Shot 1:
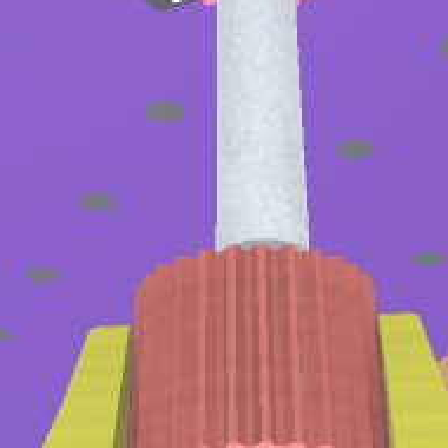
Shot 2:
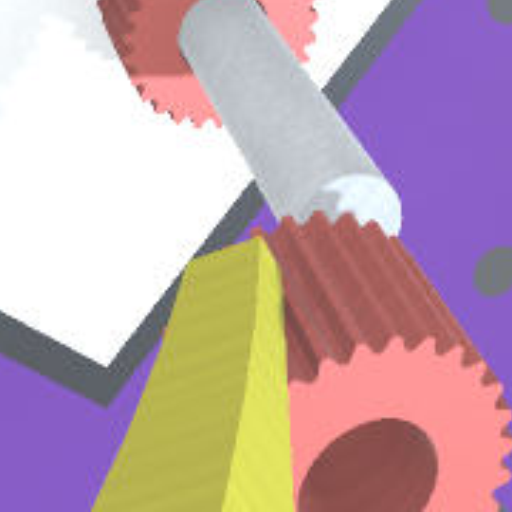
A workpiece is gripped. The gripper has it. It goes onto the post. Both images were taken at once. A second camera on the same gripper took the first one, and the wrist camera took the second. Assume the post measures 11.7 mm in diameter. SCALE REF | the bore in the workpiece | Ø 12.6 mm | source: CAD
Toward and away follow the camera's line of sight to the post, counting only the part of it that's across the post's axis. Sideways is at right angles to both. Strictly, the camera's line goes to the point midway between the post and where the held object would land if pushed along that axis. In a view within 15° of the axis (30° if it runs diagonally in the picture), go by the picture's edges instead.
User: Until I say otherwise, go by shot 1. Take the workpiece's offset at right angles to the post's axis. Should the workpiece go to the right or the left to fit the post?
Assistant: It should go to the right.
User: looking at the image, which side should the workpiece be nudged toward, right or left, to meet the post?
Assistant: right
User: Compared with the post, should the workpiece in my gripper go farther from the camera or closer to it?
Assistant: It should go farther from the camera.
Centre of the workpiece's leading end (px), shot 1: (255, 294)
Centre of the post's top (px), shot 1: (263, 258)
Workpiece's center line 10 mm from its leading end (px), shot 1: (257, 393)
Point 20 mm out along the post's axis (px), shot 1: (267, 443)
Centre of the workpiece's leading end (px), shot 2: (294, 342)
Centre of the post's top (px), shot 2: (349, 227)
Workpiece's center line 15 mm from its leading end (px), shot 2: (354, 459)
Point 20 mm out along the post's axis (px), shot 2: (433, 359)
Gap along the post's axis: 8.0 mm
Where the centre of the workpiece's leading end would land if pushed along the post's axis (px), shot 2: (268, 290)
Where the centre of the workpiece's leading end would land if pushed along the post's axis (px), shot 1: (253, 224)
